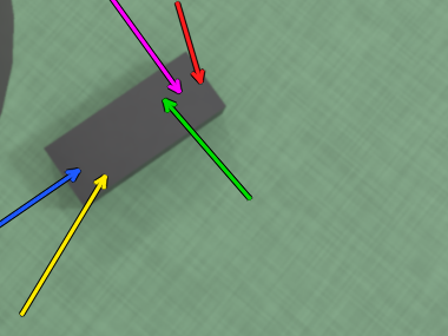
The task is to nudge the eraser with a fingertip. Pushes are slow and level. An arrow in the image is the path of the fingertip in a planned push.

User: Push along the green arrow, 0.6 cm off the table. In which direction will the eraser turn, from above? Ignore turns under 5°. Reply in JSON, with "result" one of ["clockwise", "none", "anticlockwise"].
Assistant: {"result": "anticlockwise"}
